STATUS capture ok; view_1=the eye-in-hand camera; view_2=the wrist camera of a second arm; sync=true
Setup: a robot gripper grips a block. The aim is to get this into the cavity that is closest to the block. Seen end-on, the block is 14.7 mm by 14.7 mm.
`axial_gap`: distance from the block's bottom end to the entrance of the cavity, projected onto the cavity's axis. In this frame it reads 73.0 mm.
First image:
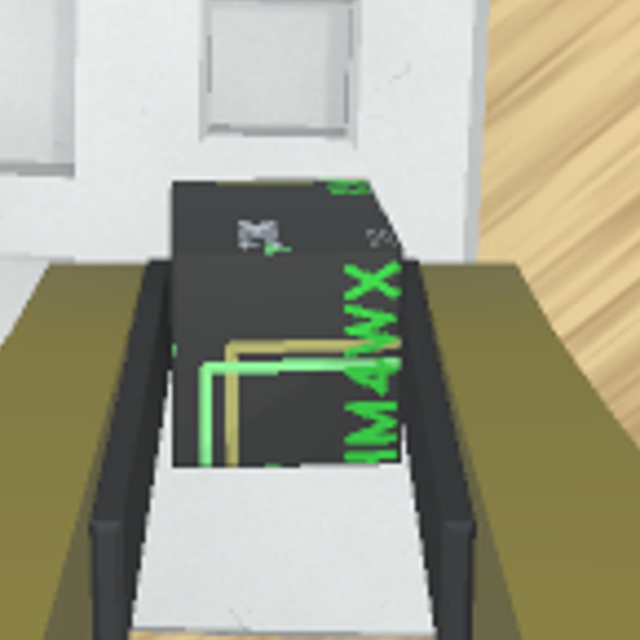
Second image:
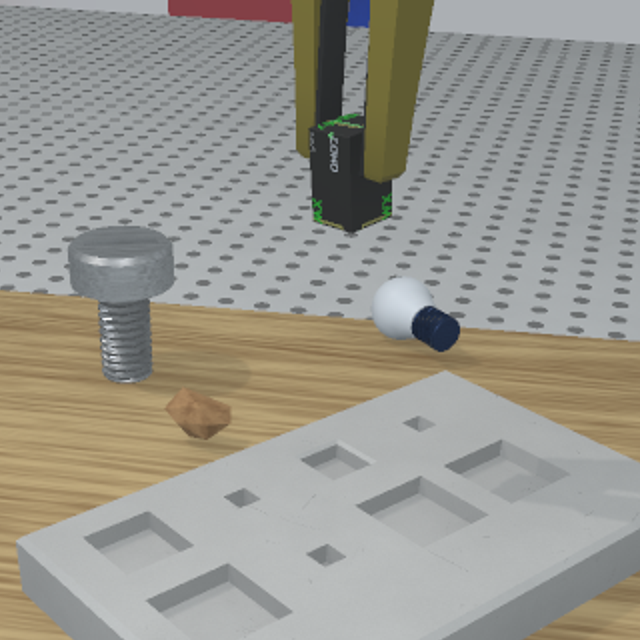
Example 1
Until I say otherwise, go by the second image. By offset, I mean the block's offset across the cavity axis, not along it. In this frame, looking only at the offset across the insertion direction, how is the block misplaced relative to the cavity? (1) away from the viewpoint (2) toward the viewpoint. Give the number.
2
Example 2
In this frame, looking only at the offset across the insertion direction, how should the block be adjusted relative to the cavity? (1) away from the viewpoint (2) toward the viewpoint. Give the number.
1
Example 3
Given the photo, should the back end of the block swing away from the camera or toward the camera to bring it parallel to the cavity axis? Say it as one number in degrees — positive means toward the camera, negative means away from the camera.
-1
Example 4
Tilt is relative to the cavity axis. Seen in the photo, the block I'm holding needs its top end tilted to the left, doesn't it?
No
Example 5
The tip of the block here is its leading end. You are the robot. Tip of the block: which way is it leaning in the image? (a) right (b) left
a
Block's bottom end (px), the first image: [269, 273]
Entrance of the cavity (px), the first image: [279, 71]
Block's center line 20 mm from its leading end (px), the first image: [284, 344]
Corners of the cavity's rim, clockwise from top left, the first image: [211, 1], [352, 5], [347, 140], [208, 137]
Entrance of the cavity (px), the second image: [335, 458]
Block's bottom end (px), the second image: [352, 219]
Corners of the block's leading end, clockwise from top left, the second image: [313, 222], [352, 206], [392, 217], [352, 234]
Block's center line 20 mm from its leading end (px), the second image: [350, 140]
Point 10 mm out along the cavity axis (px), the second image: [337, 429]
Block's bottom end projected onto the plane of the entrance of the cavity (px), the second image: [335, 460]
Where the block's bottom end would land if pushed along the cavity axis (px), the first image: [273, 66]
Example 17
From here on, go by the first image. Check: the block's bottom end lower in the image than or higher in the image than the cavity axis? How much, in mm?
Higher, 1 mm
